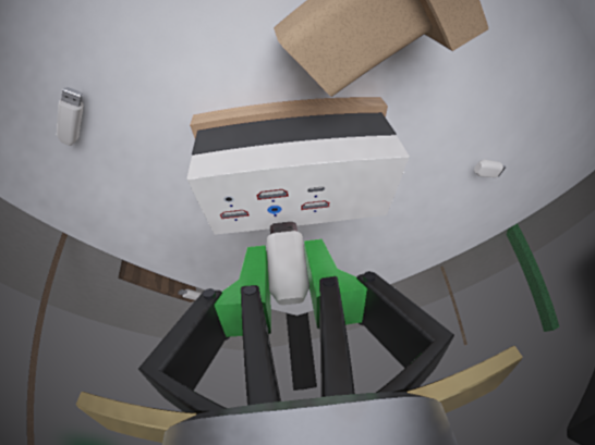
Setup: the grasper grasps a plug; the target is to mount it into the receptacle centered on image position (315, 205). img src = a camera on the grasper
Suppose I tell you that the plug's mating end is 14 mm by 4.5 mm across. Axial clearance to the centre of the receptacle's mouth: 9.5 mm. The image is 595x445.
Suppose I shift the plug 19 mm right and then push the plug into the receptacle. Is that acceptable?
No. Tilt the plug's rear end 7° away from the camera, pivoting on its tip. Then make that move, and push it straight in.
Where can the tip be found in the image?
(283, 224)
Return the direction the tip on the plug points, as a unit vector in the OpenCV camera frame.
[-0.06, -0.72, 0.69]
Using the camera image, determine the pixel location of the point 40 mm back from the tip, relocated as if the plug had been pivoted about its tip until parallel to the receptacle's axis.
(291, 298)
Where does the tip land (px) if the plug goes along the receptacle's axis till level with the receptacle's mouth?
(281, 210)
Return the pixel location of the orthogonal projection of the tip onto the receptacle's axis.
(318, 219)
